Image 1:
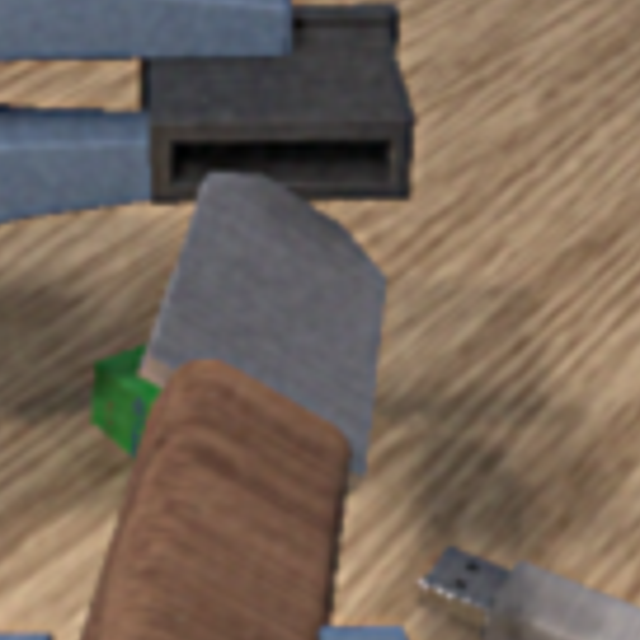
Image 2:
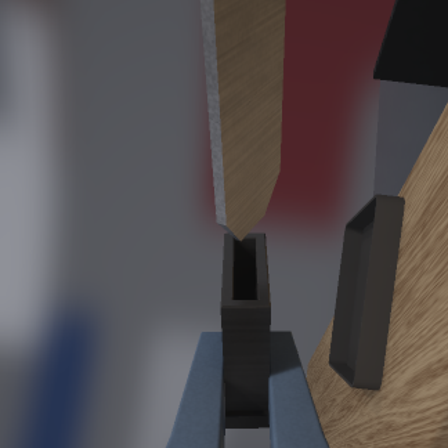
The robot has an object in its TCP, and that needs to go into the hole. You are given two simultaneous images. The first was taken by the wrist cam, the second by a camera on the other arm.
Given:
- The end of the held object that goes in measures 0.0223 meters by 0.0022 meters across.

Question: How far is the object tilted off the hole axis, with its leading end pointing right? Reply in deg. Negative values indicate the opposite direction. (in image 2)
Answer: +1

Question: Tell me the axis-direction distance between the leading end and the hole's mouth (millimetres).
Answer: 9 mm

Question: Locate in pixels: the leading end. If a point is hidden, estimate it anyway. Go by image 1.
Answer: (301, 203)

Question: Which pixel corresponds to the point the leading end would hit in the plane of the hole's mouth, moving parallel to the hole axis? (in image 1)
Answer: (296, 173)

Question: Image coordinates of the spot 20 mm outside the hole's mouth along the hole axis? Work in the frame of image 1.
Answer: (291, 237)

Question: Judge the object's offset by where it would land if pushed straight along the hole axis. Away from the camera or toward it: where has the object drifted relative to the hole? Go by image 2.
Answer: Away from it

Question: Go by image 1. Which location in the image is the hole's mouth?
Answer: (281, 162)

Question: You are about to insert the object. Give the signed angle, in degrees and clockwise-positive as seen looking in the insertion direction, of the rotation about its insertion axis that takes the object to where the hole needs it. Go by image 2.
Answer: -30°

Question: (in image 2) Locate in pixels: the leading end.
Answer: (250, 227)

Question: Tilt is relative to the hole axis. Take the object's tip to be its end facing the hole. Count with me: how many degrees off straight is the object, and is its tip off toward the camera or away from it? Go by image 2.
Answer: 9 degrees, away from the camera.

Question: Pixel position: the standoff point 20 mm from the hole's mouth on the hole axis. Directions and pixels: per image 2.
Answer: (244, 179)

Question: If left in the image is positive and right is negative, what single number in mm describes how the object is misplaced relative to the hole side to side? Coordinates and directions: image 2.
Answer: -1 mm

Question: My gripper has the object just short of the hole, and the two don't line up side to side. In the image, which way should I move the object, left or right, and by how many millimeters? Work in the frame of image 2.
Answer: Left, 1 mm

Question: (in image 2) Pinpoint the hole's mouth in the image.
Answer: (245, 265)

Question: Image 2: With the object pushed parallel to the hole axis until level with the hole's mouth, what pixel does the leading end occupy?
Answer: (250, 261)

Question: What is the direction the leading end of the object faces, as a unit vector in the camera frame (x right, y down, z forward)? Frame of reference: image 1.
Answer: [0.12, -0.60, 0.79]

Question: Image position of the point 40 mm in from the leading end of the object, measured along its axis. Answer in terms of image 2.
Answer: (247, 18)

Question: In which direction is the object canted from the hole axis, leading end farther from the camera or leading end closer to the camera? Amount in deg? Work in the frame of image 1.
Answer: Farther, 2 degrees

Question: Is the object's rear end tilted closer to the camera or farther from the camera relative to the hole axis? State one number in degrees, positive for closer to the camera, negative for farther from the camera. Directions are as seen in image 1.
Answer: +2
